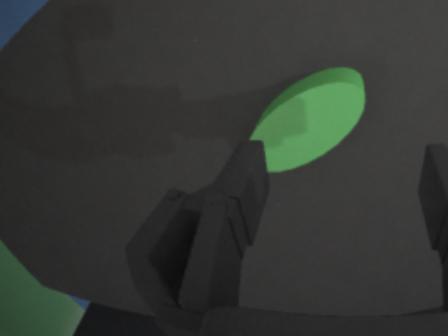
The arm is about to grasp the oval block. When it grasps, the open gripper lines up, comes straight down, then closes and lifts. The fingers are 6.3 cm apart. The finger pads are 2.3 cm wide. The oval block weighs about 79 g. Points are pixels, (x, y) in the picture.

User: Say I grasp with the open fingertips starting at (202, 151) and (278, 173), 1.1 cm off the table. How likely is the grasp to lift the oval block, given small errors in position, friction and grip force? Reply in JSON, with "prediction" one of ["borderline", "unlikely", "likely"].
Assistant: {"prediction": "unlikely"}
